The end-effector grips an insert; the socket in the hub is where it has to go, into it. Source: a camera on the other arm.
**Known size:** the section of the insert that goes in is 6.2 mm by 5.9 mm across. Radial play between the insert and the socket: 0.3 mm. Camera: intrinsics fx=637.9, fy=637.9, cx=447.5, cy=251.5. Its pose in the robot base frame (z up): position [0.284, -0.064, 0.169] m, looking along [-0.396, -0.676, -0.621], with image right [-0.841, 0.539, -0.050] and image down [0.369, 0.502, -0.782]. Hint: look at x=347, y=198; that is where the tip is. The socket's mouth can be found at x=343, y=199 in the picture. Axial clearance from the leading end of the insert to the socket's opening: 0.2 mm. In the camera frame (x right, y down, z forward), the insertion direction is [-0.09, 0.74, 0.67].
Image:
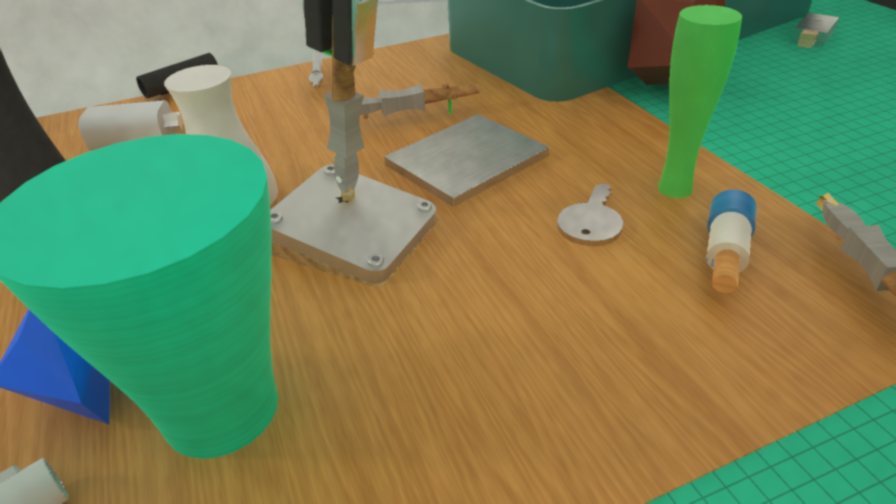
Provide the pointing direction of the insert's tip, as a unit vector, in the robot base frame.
[0.07, -0.12, -0.99]
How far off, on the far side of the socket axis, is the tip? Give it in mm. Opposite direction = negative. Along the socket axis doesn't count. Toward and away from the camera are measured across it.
+0.1
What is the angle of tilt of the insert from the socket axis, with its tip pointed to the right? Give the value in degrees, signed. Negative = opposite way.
+1
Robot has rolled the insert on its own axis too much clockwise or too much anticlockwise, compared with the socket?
clockwise
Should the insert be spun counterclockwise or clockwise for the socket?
Counterclockwise
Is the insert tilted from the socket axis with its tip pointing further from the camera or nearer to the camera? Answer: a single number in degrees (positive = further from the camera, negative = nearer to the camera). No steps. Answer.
0
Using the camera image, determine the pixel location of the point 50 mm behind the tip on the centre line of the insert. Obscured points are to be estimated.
x=343, y=97
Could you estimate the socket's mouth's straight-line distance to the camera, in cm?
28.9 cm
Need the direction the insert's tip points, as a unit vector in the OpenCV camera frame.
[-0.07, 0.74, 0.67]
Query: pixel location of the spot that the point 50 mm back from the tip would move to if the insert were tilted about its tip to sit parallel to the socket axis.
x=345, y=97
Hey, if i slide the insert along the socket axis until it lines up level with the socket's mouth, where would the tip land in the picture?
x=347, y=198
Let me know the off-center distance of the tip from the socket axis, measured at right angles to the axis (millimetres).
2.1 mm
